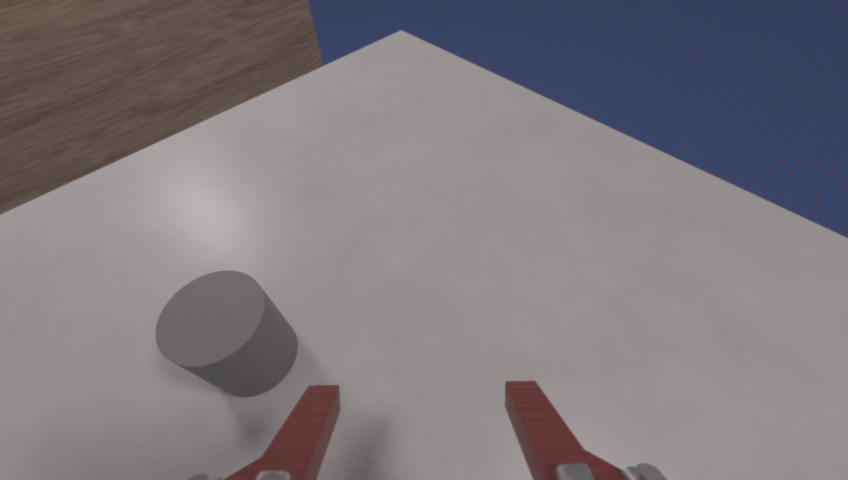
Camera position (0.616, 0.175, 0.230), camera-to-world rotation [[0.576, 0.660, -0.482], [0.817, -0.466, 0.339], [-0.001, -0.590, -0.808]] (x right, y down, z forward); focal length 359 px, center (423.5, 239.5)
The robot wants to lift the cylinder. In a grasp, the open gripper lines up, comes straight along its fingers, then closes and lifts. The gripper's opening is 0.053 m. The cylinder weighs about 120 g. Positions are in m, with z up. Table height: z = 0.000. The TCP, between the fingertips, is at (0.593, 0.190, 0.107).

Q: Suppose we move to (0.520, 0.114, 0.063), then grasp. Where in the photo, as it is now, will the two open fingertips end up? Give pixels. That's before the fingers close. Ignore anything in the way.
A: (127, 385) and (247, 382)

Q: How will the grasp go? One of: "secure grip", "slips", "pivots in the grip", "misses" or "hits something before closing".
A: misses
